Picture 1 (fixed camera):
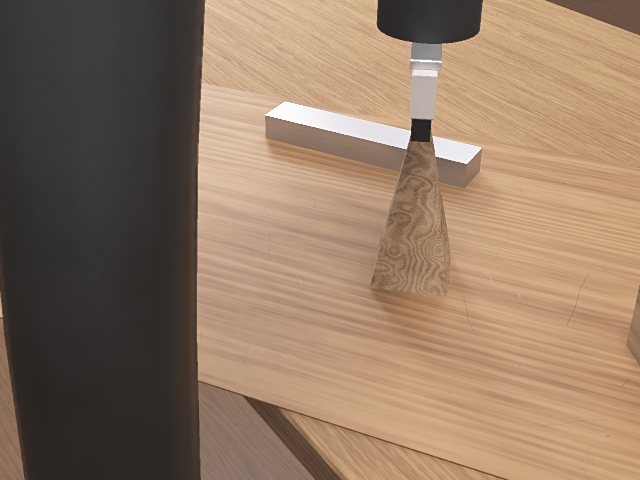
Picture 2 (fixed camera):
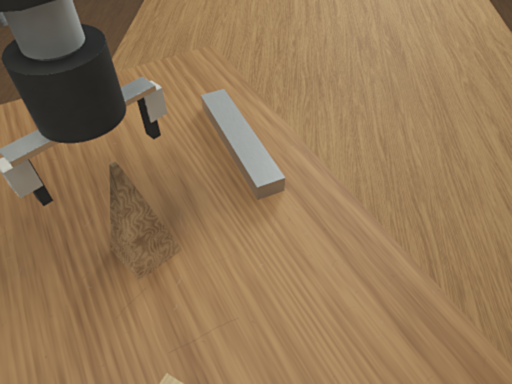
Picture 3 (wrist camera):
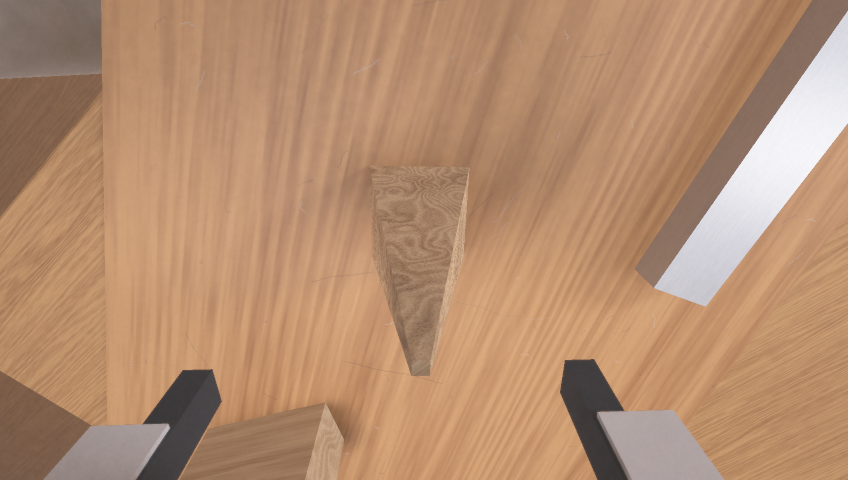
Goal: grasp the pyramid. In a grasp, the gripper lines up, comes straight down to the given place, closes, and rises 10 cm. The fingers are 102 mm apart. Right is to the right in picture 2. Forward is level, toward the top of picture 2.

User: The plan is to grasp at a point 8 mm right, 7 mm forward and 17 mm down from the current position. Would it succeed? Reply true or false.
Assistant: true
